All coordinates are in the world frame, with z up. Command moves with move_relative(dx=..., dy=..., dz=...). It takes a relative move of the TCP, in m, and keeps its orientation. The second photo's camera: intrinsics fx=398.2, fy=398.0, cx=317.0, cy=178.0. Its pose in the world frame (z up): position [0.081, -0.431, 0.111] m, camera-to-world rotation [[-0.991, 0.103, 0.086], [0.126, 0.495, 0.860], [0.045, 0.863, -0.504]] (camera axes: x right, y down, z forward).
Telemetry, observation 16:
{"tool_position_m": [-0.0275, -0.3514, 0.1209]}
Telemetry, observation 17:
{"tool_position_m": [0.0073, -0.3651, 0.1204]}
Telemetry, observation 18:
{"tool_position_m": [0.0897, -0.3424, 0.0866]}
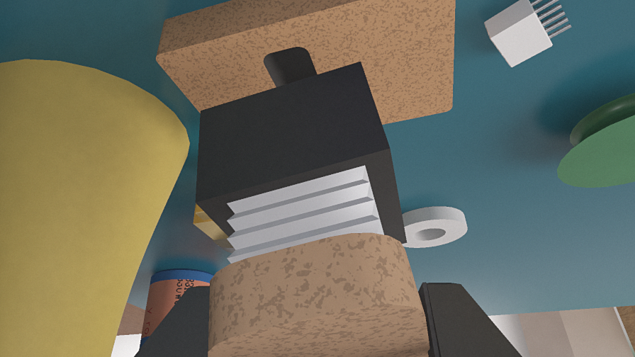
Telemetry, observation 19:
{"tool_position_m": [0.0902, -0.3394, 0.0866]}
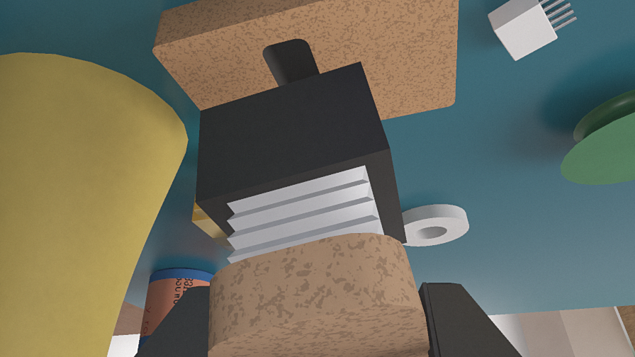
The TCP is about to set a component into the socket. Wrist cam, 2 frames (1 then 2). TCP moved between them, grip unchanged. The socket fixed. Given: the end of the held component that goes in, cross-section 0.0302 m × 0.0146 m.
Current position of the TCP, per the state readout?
[0.0902, -0.3394, 0.0866]
